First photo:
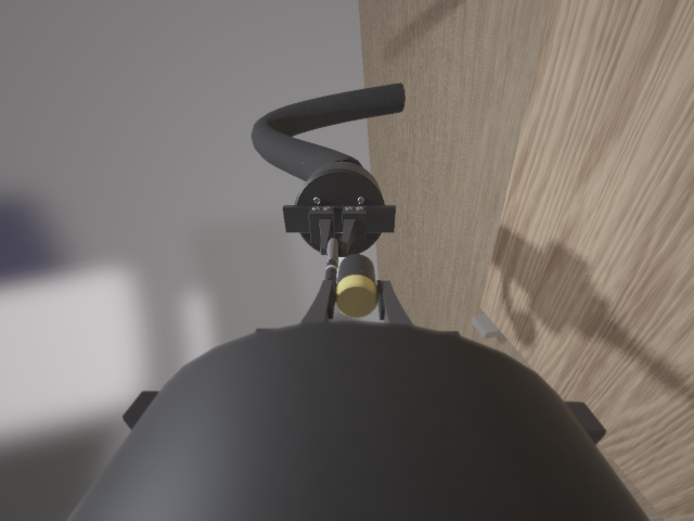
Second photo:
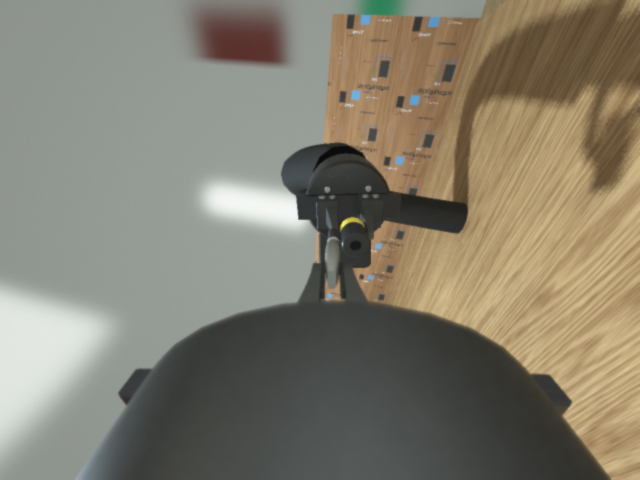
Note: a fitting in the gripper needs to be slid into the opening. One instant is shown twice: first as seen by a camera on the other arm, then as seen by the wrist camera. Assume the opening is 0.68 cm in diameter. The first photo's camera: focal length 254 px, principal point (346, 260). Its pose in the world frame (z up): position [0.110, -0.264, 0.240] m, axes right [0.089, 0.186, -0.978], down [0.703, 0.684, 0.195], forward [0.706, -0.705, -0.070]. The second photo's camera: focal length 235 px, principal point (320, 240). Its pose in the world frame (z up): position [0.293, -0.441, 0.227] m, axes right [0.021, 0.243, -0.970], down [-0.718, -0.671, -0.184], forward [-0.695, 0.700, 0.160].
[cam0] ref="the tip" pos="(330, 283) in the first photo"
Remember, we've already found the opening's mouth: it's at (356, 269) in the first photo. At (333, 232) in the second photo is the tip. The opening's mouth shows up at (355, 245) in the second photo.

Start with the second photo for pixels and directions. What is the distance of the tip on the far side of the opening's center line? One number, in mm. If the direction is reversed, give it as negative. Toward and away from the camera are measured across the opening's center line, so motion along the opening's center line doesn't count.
-11.5
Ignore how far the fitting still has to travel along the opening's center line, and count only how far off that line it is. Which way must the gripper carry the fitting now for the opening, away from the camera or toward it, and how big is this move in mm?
Away from the camera, 11.5 mm.
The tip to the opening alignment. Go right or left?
Right
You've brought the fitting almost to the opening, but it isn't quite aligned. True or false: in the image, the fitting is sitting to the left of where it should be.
True
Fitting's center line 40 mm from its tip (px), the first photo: (334, 246)
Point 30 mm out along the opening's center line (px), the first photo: (356, 241)
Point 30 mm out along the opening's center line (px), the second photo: (361, 276)
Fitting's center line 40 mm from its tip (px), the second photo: (331, 277)
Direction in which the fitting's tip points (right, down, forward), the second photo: [0.07, -0.49, 0.87]
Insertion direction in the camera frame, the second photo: [0.04, -0.47, 0.88]
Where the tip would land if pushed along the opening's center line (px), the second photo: (333, 230)
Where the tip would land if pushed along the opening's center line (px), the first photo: (329, 287)
